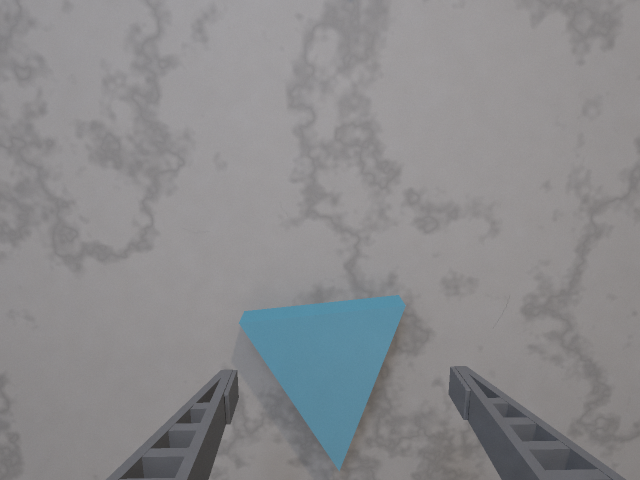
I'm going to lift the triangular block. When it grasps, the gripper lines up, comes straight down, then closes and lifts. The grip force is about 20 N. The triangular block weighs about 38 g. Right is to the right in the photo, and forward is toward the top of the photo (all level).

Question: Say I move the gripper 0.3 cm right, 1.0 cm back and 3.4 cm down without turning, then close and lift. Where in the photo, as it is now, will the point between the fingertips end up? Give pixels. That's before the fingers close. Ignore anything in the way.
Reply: (344, 357)

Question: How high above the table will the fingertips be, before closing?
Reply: 1.9 cm

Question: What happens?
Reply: The fingers miss it, and close on air.

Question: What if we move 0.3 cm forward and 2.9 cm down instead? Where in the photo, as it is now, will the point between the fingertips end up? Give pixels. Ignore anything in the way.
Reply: (337, 335)

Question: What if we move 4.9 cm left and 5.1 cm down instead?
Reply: (232, 322)

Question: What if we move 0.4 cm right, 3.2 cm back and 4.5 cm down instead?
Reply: (344, 389)

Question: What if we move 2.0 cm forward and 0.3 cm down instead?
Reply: (344, 323)

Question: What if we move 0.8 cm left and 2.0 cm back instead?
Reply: (321, 432)

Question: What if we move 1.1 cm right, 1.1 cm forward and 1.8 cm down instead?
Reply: (368, 328)

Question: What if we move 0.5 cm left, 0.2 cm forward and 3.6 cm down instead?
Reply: (327, 331)

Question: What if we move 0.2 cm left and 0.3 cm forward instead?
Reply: (337, 372)
